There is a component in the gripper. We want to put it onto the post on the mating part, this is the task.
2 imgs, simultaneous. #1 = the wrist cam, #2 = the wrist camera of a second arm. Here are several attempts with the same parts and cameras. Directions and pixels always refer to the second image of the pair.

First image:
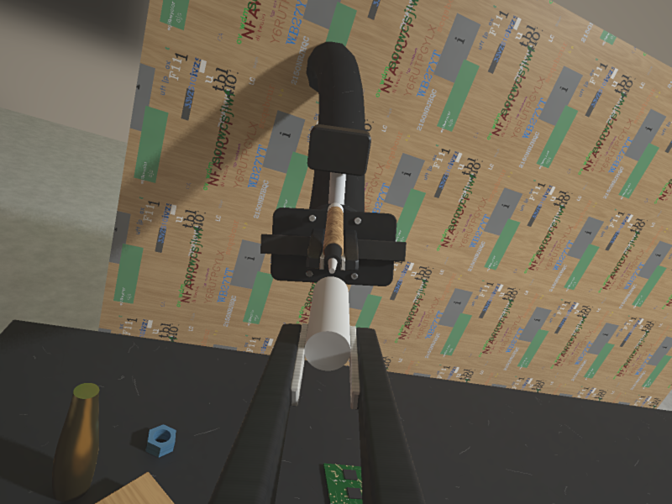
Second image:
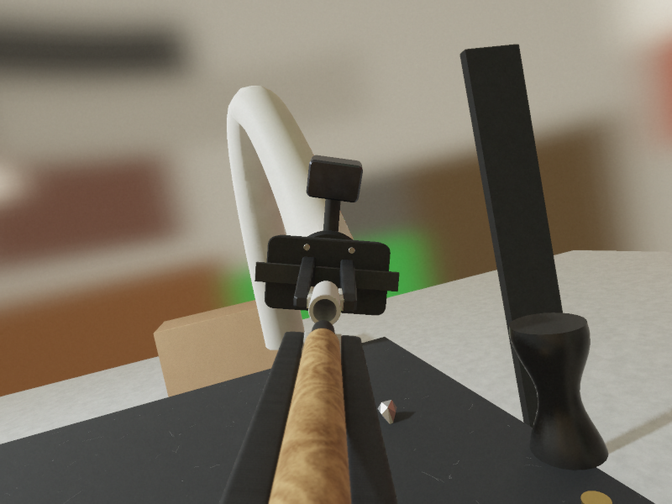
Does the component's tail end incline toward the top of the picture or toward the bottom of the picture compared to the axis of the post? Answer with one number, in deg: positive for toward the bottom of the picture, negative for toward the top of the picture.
0
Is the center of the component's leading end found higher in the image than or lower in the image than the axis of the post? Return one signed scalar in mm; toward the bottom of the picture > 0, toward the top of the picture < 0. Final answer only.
0.0
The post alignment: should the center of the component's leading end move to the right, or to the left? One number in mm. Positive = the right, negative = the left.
0.0
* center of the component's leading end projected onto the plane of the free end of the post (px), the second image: x=323, y=323

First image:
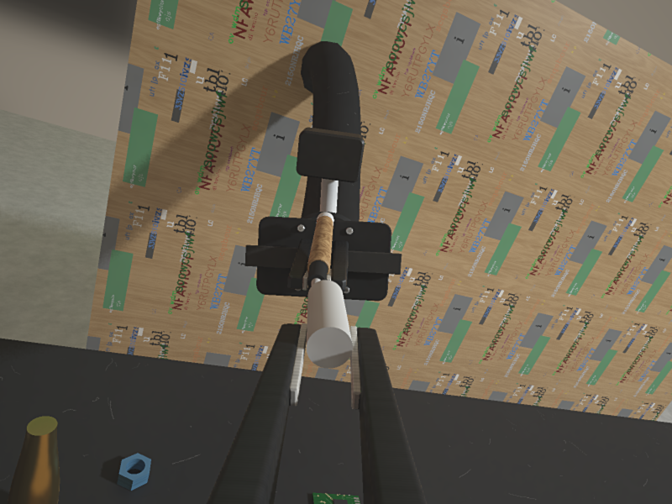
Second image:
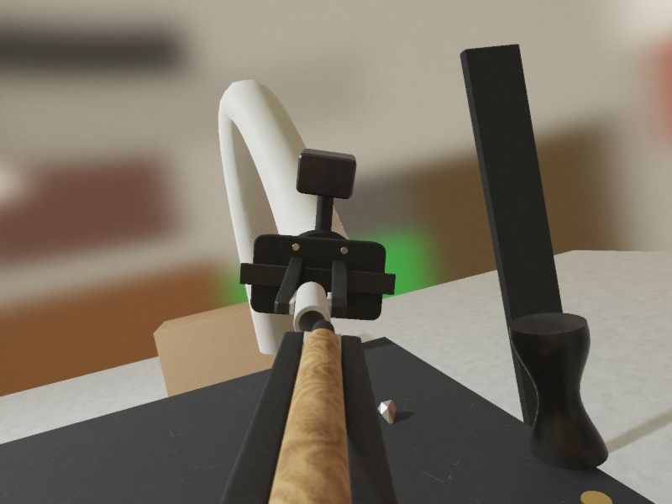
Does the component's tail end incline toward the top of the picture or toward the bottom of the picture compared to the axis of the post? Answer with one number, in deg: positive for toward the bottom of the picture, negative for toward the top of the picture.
-4
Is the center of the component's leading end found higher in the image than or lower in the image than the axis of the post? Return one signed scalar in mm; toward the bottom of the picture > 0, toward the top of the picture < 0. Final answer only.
+0.2
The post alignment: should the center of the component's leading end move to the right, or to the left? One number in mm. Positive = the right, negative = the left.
+4.3
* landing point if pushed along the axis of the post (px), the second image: x=312, y=324
